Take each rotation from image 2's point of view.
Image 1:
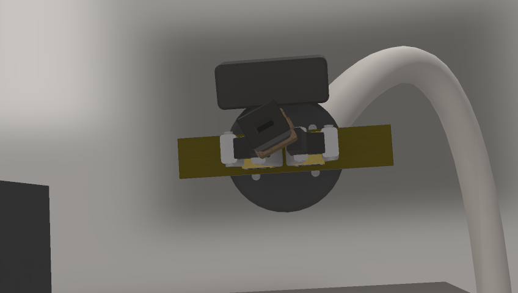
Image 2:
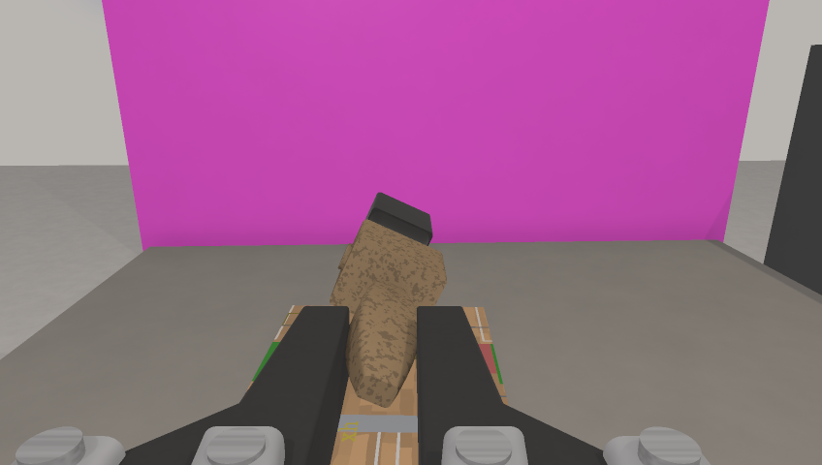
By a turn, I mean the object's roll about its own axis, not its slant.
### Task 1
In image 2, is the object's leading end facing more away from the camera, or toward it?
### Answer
away

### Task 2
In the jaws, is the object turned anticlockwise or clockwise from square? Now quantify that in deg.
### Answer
25° clockwise
